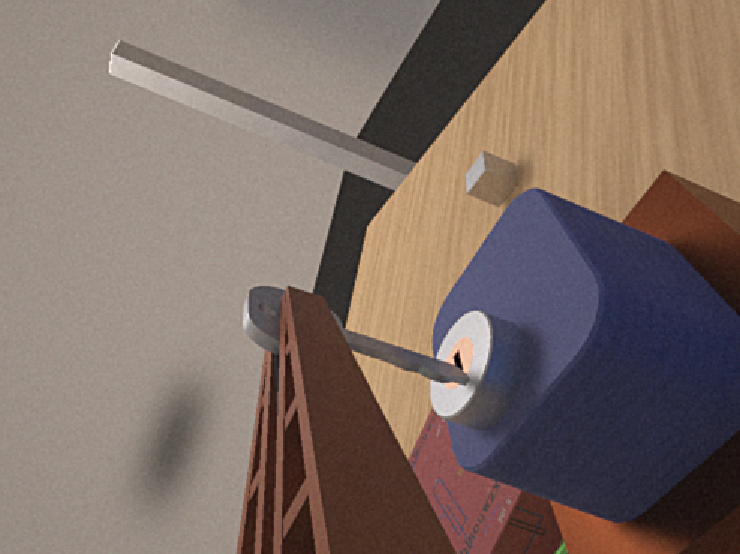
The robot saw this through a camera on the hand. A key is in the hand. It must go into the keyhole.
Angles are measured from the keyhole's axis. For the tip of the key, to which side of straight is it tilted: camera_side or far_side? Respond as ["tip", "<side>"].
["tip", "far_side"]

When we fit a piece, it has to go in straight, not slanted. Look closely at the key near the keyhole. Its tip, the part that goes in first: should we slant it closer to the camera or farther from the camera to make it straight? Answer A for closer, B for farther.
A

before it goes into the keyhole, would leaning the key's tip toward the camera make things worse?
no

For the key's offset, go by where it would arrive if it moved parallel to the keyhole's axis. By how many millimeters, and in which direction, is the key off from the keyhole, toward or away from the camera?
7 mm toward the camera

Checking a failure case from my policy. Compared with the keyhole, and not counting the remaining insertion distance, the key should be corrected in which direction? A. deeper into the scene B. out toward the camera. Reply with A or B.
A

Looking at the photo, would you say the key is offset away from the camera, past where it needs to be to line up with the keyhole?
No

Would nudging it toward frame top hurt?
No

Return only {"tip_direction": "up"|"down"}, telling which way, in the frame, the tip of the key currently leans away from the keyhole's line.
{"tip_direction": "up"}

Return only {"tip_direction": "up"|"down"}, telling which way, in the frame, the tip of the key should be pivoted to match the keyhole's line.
{"tip_direction": "down"}
